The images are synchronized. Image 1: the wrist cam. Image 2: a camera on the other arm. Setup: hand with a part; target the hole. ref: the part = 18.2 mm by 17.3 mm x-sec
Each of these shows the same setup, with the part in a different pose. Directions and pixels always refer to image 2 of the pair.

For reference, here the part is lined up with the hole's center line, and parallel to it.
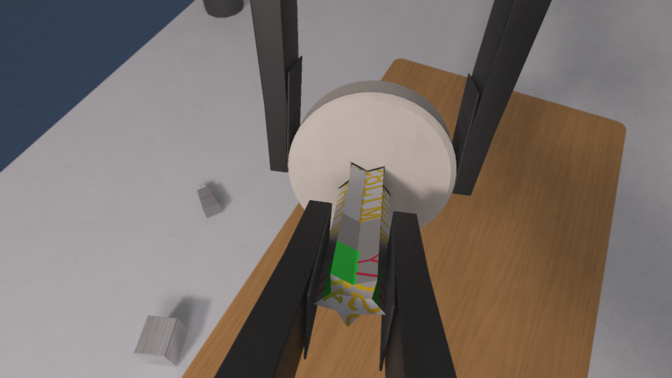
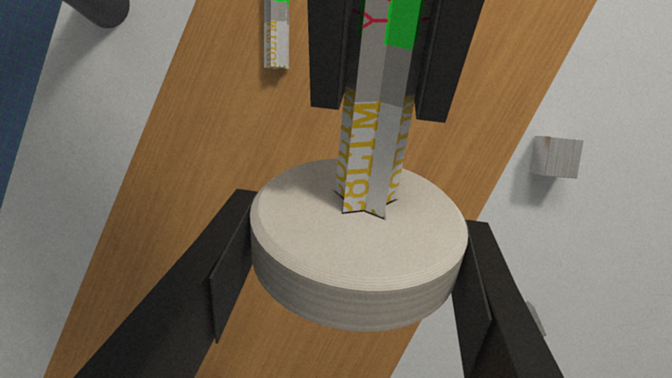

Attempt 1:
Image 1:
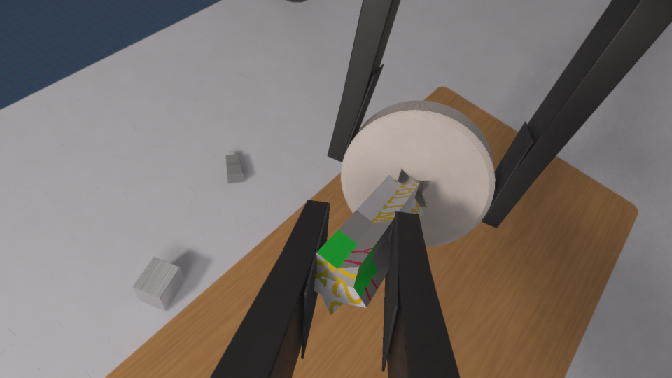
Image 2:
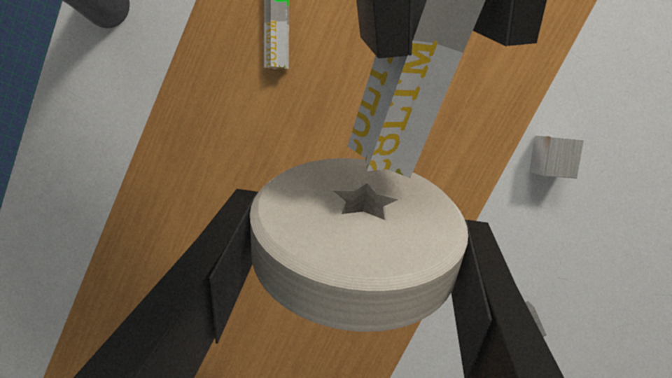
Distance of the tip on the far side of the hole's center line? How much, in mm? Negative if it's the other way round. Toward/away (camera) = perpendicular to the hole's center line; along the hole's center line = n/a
-5
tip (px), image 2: [382, 158]

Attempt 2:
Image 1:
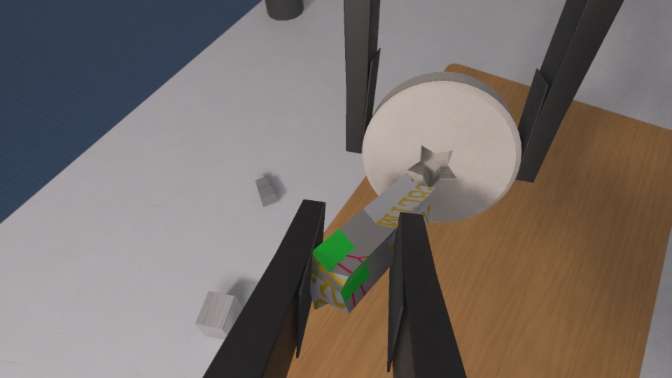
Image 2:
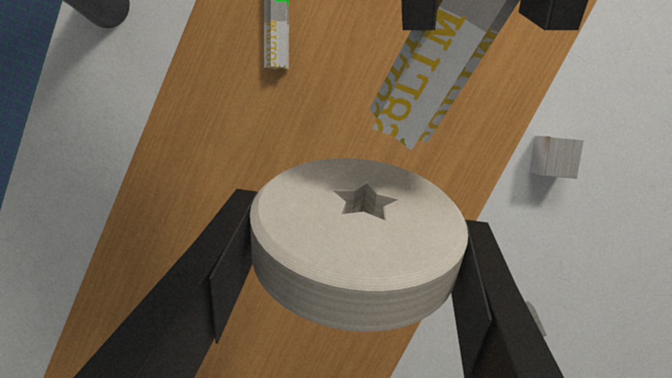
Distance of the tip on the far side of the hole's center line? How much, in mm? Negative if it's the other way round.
+3
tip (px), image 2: [396, 129]
